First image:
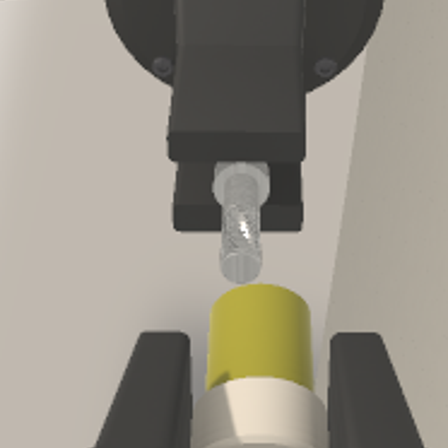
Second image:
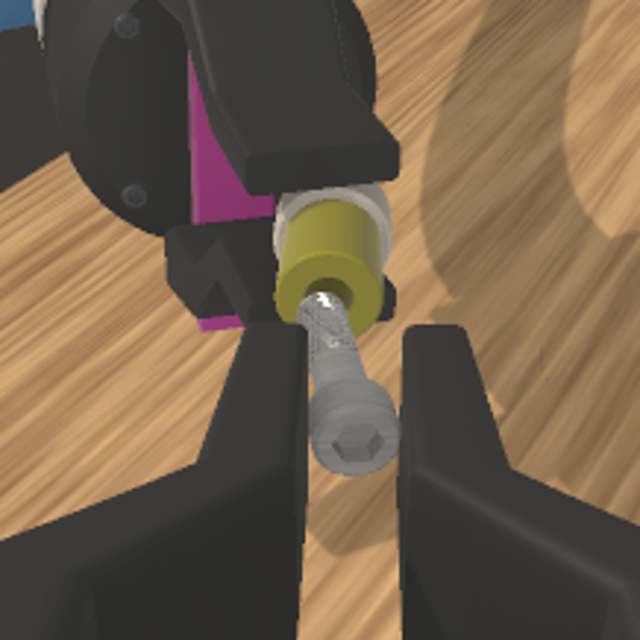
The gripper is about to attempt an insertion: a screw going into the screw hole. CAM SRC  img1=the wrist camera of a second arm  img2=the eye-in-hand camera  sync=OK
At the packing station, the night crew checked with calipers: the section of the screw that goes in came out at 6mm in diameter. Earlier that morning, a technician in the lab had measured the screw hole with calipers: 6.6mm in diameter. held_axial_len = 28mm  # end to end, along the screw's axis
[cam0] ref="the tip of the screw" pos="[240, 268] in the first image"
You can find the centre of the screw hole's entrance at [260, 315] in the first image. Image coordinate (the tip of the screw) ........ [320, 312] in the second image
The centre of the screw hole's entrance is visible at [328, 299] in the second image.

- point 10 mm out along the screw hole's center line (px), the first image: [260, 265]
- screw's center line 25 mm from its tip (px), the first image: [241, 181]
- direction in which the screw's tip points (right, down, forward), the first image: [0.00, 0.40, -0.92]
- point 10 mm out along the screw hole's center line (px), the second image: [326, 338]
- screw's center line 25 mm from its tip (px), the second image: [353, 425]
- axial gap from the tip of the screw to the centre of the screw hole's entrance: 8.5 mm
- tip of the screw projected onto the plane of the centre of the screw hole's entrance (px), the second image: [323, 280]
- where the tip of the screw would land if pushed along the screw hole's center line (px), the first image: [239, 312]

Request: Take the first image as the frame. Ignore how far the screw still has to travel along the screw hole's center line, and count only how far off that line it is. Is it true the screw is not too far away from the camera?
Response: Yes

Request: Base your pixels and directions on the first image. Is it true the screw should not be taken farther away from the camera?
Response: No

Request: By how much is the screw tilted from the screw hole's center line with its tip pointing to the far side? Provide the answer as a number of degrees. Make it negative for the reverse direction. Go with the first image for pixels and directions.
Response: -10

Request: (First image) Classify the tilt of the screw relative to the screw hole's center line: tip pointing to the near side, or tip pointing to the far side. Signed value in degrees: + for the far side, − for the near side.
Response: -10

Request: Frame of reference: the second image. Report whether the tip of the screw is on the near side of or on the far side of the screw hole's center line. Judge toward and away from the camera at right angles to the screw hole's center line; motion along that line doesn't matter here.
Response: near side

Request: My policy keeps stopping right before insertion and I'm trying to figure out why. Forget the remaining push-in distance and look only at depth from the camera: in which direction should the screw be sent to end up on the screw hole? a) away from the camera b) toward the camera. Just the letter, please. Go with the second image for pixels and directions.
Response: a

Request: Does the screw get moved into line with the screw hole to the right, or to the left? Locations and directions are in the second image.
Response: right

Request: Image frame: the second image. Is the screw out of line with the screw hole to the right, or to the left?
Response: left
